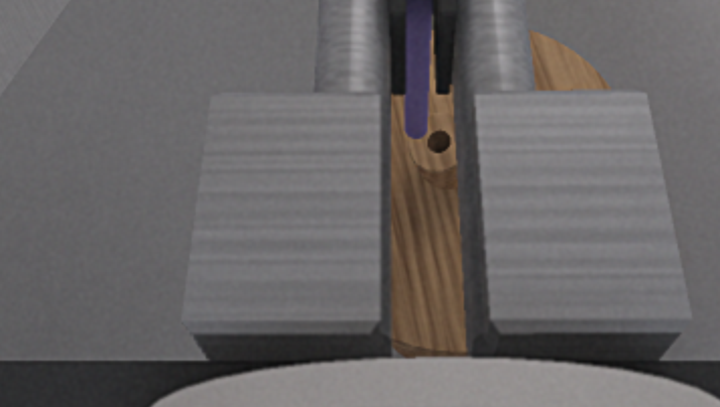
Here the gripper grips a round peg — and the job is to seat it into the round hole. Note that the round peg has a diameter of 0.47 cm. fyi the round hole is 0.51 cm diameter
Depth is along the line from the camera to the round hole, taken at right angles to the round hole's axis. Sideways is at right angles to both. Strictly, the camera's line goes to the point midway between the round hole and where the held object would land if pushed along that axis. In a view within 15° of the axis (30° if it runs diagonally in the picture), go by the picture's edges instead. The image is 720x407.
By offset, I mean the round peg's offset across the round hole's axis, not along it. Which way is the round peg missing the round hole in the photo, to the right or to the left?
It's missing it to the left.

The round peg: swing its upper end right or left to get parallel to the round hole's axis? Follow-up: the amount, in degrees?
15° left
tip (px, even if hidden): [416, 129]
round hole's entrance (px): [439, 141]
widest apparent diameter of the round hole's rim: 24 px
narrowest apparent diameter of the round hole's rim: 22 px
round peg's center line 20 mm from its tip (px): [416, 80]
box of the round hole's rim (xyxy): [427, 130, 450, 153]
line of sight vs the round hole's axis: 29°
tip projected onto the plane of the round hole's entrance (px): [426, 146]
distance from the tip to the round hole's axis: 3 mm
